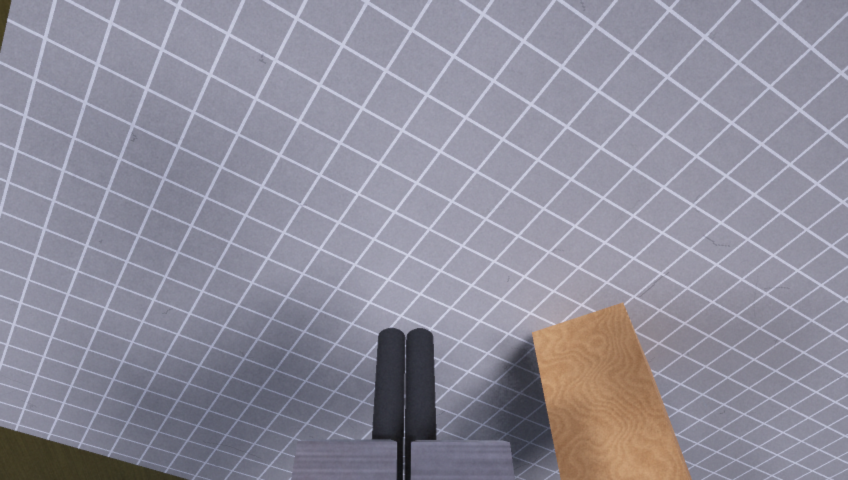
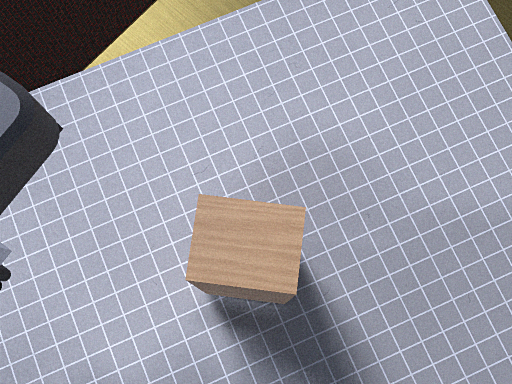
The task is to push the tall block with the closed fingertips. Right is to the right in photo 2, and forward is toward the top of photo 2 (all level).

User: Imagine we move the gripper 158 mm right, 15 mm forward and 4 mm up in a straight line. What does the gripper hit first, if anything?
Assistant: The tall block
